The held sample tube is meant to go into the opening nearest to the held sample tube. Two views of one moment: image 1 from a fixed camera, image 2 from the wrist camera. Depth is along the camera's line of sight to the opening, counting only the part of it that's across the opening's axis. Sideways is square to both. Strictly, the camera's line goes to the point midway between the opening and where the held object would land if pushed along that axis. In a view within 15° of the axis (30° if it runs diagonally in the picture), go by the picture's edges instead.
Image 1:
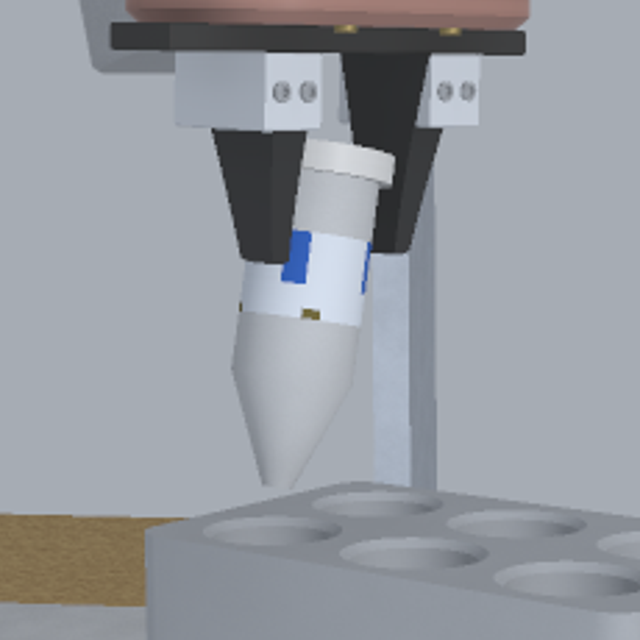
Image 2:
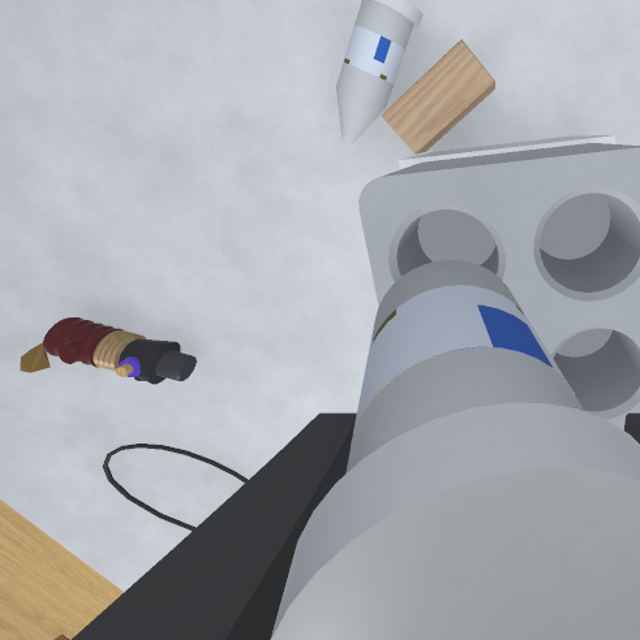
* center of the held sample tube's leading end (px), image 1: (277, 486)
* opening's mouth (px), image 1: (272, 530)
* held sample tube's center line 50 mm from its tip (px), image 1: (305, 273)
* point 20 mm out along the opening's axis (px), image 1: (271, 445)
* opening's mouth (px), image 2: (447, 261)
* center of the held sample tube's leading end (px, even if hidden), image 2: (440, 283)
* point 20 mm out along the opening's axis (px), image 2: (437, 286)
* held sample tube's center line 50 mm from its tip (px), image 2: (464, 405)
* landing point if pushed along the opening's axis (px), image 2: (445, 270)
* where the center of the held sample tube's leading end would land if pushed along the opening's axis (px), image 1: (277, 532)
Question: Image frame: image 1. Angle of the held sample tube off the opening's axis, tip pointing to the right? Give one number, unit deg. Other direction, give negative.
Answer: -8
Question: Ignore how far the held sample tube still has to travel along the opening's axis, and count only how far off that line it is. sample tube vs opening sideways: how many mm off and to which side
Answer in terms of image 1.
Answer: 1.2 mm, right
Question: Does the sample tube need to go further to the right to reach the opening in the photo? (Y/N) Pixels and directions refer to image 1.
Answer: N
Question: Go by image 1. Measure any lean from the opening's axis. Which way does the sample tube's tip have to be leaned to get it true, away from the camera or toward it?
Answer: Away
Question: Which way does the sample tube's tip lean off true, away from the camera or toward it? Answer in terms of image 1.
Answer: Toward
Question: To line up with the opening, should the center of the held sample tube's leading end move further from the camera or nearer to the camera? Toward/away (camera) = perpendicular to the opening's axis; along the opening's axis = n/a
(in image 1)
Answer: further
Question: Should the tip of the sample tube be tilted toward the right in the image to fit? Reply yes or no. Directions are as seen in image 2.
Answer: yes
